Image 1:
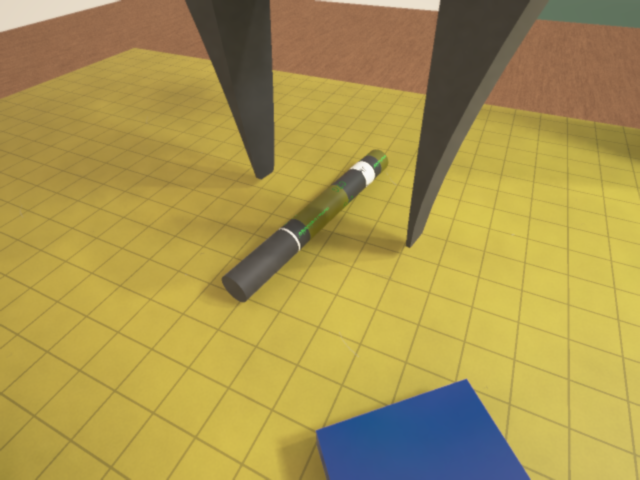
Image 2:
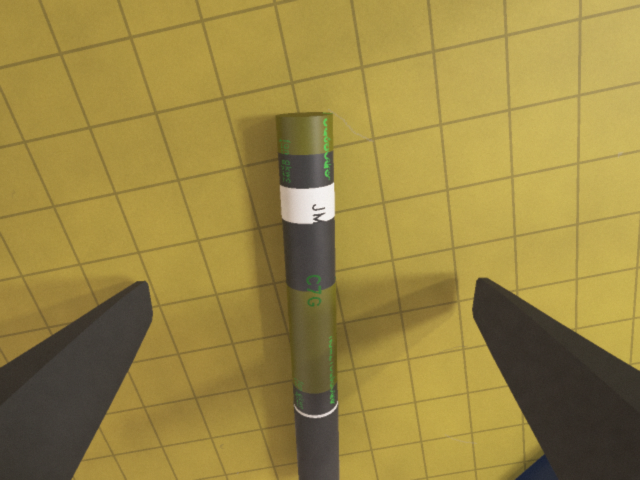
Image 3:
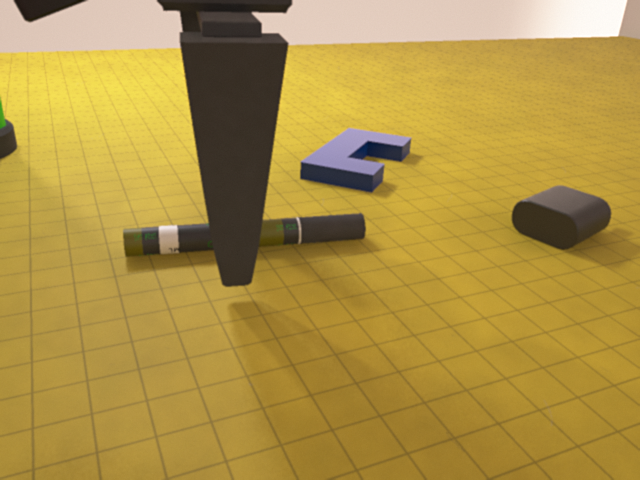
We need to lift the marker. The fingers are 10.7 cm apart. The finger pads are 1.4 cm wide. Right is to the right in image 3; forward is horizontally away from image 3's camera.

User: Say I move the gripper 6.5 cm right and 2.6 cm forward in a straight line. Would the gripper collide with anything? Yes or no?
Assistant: No
